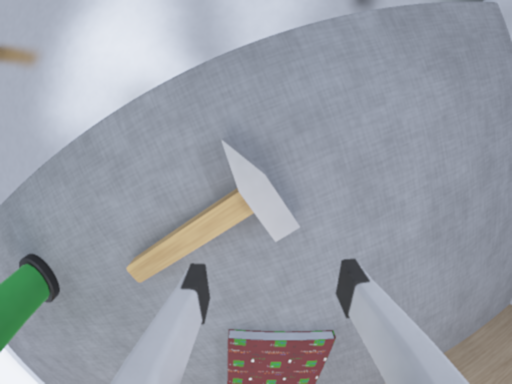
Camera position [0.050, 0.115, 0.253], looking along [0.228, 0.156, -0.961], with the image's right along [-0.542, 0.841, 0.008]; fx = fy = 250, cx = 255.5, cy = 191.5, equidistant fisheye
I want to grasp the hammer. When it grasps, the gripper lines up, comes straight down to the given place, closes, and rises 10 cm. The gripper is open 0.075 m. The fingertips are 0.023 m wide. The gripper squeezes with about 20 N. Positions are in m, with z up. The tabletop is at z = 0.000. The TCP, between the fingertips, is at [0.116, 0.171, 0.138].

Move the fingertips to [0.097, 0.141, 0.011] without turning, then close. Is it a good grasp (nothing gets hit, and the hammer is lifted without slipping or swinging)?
Yes

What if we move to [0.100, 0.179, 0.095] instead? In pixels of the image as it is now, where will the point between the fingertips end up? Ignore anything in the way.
[291, 234]

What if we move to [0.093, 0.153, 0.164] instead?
[275, 262]

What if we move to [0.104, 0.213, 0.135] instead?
[340, 291]

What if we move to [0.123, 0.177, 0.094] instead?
[271, 256]

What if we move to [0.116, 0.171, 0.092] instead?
[269, 244]

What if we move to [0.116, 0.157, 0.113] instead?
[253, 249]

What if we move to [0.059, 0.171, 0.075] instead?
[310, 174]

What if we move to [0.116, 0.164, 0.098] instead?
[261, 243]
